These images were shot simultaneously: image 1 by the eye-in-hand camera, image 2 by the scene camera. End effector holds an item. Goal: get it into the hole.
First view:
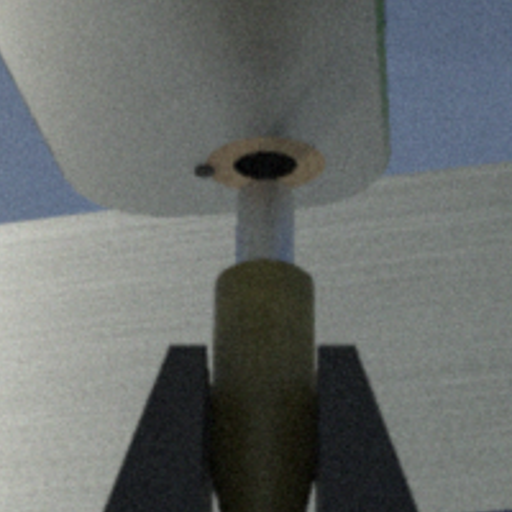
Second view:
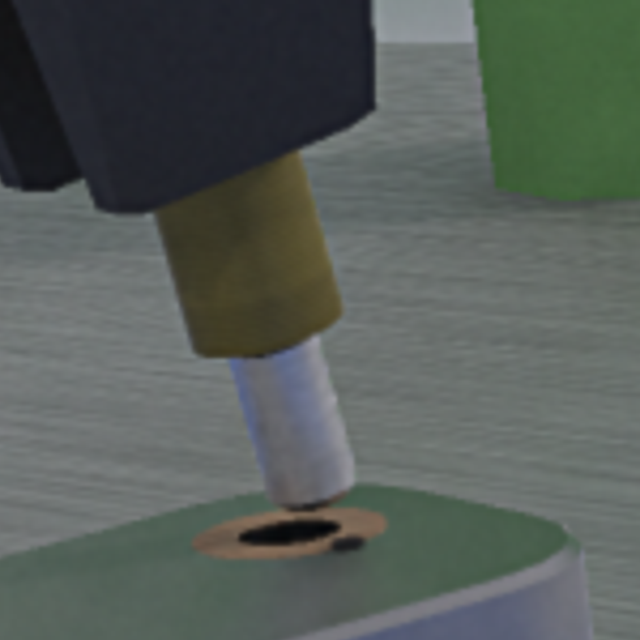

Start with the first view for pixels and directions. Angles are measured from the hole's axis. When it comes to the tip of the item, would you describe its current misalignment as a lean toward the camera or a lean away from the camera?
Away

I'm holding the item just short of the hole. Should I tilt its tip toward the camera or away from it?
Toward the camera.

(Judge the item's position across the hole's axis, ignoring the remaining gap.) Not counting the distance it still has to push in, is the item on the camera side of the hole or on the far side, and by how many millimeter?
On the far side, 2.0 mm.

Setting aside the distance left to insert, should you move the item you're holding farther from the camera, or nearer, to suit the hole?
Nearer

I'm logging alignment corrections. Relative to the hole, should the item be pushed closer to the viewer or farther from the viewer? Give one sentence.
It should be pushed closer to the viewer.
